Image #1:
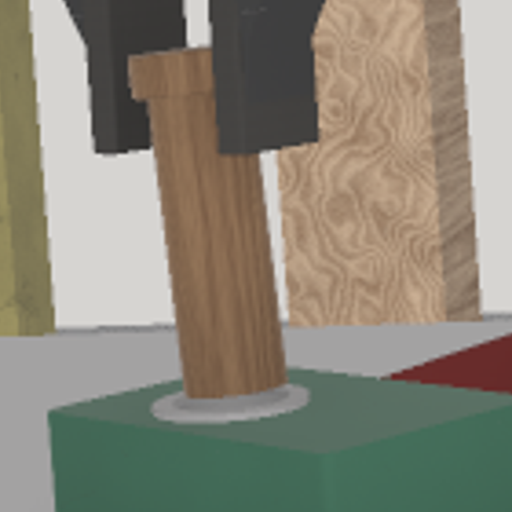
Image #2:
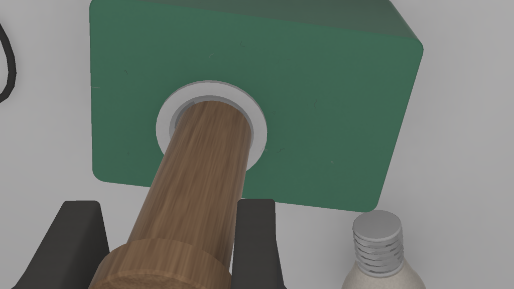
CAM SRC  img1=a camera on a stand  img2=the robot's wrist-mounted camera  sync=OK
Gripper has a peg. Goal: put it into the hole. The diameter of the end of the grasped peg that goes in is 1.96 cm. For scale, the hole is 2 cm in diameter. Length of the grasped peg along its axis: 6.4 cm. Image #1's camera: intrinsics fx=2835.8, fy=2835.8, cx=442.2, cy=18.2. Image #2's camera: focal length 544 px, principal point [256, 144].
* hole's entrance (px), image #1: [230, 398]
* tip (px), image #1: [236, 388]
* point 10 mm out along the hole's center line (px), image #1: [226, 346]
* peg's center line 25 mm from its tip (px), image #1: [219, 256]
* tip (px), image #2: [214, 134]
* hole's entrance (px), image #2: [211, 133]
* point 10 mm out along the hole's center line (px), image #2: [207, 153]
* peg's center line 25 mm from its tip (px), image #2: [198, 189]
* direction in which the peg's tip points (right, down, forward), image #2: [0.08, -0.50, 0.86]
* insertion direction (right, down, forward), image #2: [0.02, -0.50, 0.87]
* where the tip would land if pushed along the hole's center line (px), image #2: [214, 131]
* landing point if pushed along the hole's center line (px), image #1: [237, 398]

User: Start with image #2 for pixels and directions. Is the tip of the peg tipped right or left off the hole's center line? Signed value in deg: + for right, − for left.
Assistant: 3

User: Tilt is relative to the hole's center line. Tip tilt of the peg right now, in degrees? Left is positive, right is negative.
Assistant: -3°

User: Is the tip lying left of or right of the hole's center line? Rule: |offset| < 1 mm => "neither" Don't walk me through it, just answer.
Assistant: neither

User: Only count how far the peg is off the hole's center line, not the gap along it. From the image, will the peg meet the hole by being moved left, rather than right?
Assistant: Yes

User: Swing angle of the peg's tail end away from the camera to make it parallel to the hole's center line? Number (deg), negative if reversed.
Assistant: -1

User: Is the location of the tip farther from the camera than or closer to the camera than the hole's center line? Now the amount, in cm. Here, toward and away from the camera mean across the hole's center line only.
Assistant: 0.1 cm closer

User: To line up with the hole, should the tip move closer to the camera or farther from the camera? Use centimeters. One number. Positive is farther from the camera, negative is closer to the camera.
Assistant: 0.1
